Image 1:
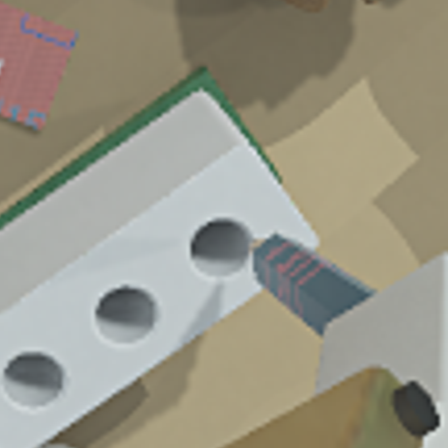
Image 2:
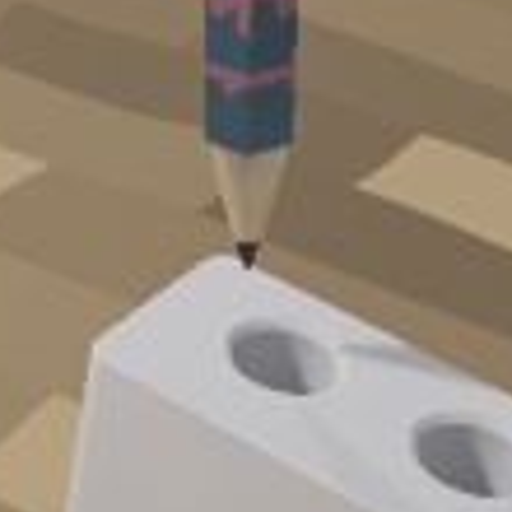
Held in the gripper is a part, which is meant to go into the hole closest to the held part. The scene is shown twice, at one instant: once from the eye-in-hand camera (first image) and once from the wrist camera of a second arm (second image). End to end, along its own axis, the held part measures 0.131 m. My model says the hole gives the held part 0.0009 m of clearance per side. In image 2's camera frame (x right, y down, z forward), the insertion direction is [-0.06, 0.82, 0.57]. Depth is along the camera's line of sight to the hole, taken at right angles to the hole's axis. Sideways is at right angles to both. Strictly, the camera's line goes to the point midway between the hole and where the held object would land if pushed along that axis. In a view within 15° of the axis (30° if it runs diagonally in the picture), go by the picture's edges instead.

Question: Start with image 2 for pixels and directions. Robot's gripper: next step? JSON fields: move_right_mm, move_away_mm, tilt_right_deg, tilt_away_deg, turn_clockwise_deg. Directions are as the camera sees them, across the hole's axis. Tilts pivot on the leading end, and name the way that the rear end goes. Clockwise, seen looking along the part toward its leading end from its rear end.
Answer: {"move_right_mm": 6.5, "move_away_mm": -1.1, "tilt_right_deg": 8, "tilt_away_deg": 3, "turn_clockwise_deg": 0}
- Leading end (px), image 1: (253, 242)
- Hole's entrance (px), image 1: (221, 250)
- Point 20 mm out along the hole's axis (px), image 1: (242, 287)
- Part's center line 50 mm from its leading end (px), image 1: (333, 302)
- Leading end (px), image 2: (247, 266)
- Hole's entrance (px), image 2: (287, 355)
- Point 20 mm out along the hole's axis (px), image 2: (321, 211)
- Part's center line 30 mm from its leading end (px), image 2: (251, 35)
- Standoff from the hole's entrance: 10 mm
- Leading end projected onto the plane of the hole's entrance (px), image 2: (232, 336)
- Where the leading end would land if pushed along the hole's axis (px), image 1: (242, 225)
